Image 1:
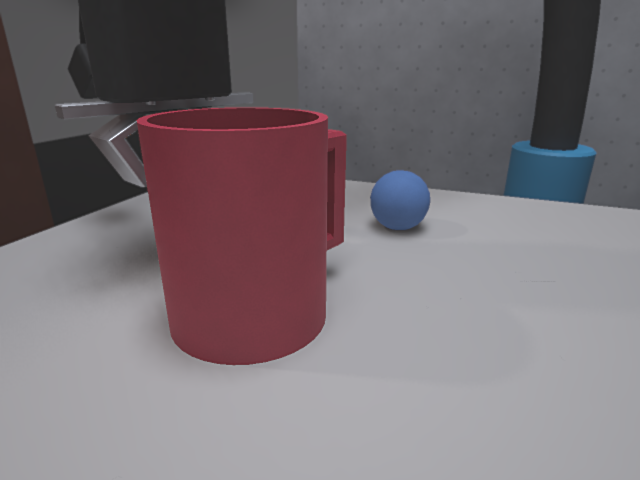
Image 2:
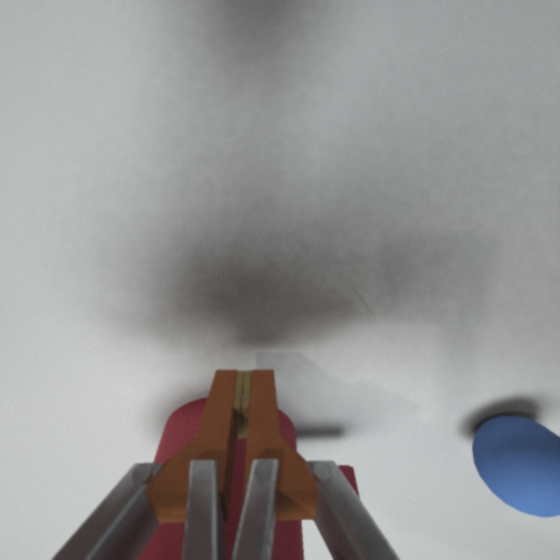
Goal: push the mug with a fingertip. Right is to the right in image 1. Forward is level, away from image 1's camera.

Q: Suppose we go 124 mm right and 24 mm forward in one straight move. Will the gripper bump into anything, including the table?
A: Yes
